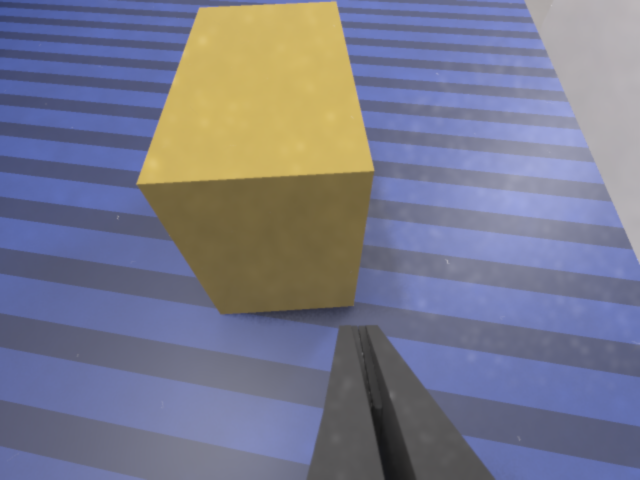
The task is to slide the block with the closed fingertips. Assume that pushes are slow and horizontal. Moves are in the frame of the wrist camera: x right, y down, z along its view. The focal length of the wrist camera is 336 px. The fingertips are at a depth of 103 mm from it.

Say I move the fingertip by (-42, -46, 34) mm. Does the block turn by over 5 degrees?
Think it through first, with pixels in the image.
The push goes from (357, 341) to (245, 202).
In the image, it goes mostly up.
The center of mass is at (277, 159). Projected to the push's height, it's at (276, 153).
The push's line passes left of the center of mass.
Pushing up, left of the center of mass, turns it clockwise.
Answer: Yes

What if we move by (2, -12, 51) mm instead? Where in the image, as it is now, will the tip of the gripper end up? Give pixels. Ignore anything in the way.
(350, 280)

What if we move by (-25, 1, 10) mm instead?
(281, 335)
